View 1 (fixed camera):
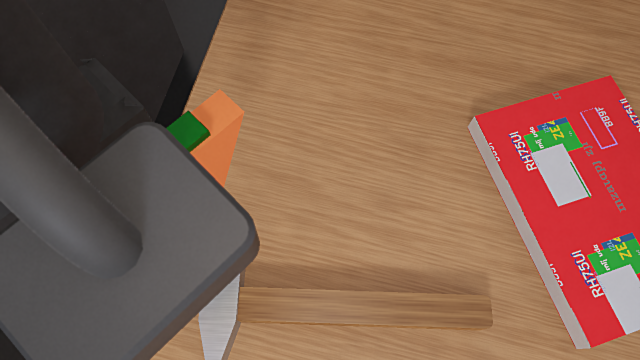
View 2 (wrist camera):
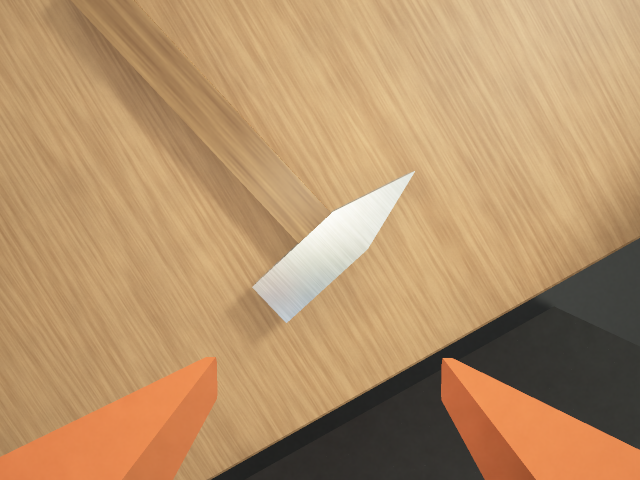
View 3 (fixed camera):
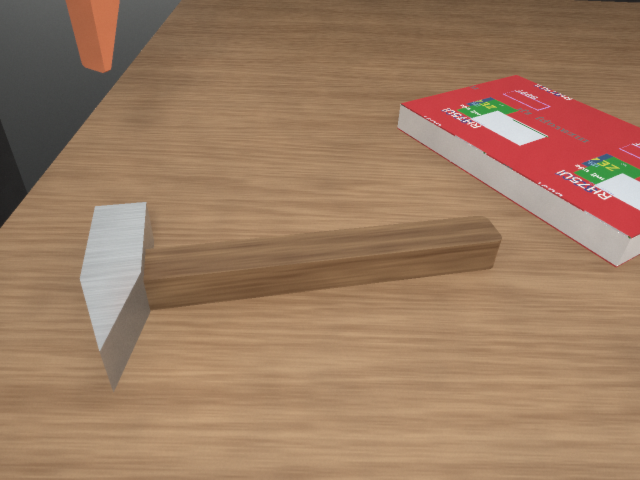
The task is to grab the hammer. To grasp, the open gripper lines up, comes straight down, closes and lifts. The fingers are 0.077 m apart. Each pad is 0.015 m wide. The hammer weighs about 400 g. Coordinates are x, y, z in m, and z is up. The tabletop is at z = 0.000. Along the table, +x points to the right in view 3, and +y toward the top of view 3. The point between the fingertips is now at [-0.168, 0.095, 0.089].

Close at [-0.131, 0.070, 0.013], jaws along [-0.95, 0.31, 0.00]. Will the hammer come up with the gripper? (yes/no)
yes
